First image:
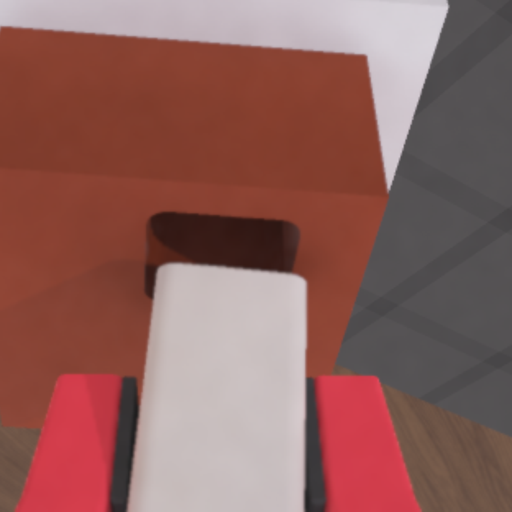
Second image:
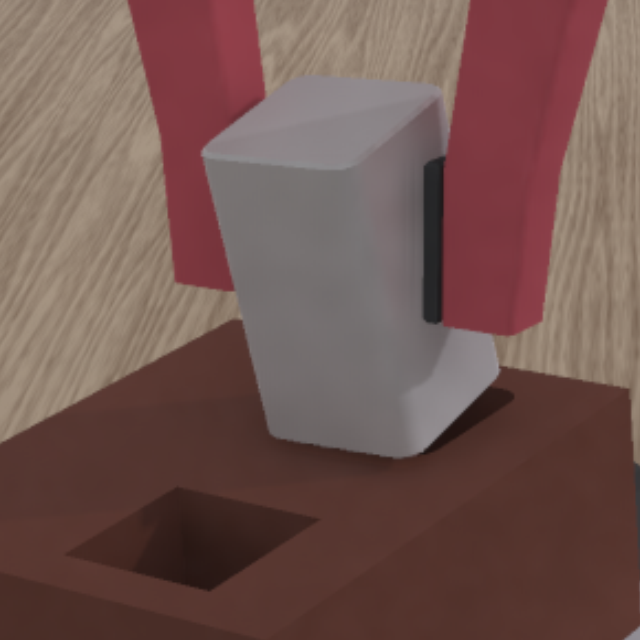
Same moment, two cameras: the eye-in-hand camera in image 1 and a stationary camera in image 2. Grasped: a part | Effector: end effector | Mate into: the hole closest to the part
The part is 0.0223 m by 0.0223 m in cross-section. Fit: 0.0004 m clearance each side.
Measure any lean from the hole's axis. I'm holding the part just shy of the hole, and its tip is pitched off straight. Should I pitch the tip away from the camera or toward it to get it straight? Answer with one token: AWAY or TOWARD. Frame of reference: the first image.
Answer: AWAY
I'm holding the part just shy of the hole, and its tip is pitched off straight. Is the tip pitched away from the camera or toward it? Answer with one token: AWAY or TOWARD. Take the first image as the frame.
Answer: TOWARD
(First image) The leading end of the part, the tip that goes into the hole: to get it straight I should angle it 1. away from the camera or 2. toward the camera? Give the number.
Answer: 1
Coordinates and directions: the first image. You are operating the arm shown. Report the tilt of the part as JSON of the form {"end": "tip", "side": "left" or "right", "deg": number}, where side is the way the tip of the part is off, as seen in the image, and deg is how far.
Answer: {"end": "tip", "side": "right", "deg": 2.4}
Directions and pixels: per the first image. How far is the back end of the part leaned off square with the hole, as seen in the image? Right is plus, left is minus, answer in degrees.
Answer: -2.4°
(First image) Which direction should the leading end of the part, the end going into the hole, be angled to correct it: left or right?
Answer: left
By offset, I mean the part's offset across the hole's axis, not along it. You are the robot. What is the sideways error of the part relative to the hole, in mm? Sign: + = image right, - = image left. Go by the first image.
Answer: +1.5 mm
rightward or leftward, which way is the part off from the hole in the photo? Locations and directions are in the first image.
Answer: rightward
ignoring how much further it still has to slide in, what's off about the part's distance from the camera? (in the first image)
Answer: it's too far
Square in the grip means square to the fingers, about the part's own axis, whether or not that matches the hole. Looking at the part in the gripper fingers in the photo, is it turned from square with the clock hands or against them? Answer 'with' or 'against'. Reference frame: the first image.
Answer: with
